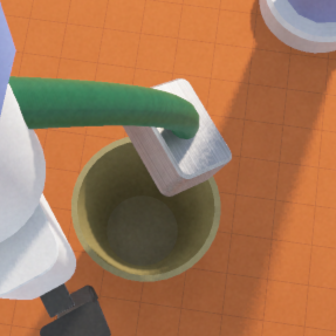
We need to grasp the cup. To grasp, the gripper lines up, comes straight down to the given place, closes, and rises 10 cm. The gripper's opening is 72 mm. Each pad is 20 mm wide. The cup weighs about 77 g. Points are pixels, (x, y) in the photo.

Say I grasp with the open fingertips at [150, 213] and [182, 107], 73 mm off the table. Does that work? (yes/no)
yes
